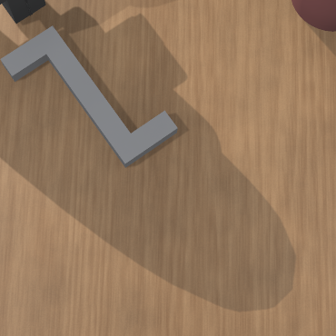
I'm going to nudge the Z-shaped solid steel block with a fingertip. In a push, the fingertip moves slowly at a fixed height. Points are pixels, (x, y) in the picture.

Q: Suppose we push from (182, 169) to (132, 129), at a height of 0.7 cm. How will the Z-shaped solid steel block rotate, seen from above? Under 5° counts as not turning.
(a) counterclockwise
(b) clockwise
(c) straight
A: c
